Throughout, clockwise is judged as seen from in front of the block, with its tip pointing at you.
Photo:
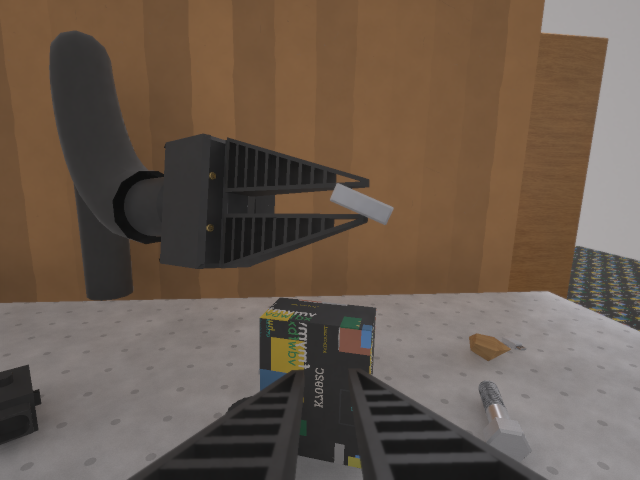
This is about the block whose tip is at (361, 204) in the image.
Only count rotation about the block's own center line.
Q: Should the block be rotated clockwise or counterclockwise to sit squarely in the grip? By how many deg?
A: counterclockwise, 22°
